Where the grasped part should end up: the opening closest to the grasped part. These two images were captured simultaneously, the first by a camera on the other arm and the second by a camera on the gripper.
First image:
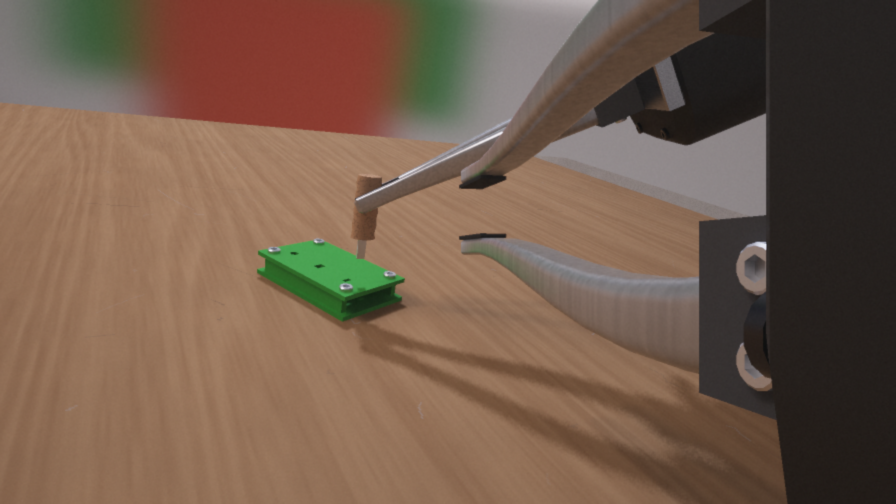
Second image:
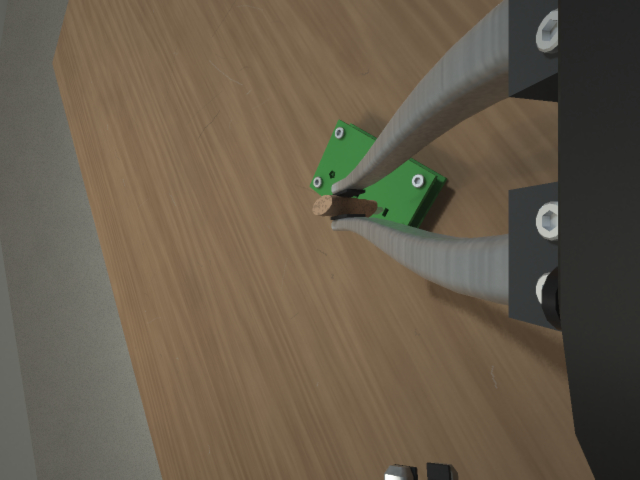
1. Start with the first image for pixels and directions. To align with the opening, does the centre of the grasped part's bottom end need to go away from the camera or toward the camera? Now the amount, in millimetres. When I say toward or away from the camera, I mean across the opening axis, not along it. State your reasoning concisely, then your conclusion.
The first image: tip at [360, 258], opening at [347, 280]
The second image: tip at [380, 210], opening at [385, 212]
Let g be the gap along the axis, d the offset away from the first image's camera, and s the offset to the right in the first image
s ≈ 4.8 mm
In the first image it looks 10.5 mm out along the axis: 0.92 g + 0.39 d = 10.5
In the second image it looks -0.5 mm across the axis (down is positive): -0.96 d - 0.28 s = -0.5
Solving: g = 11.8 mm, d = -0.9 mm
So: Away, 0.9 mm

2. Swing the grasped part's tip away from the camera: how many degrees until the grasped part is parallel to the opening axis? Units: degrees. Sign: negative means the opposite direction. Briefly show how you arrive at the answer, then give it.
If it were straight, the grasped part would be seen about 69° from end-on
It's seen about 70° from end-on
Its rear end leans 70 - 69 = 1° away from the camera, so its tip points toward the camera
So: 1

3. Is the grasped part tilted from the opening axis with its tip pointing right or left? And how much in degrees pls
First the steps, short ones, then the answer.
Tip at [360, 258]
30 mm back along its center line: [367, 195]
If it were straight, that would be at [367, 195]
The difference has a component of 0.4 px right
At about 2.28 px/mm, that's 0.4 / 2.28 = 0.2 mm
Its rear end leans asin(0.2 / 30) = 0° that way
So: 0 degrees
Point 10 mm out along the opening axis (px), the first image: [349, 260]
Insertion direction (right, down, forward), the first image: [-0.16, 0.93, 0.33]
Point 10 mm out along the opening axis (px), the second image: [373, 211]
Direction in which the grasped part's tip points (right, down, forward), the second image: [0.67, 0.00, 0.74]
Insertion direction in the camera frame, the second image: [0.67, -0.02, 0.74]
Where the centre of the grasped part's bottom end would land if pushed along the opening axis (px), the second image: [394, 211]
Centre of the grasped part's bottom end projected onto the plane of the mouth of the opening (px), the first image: [357, 281]
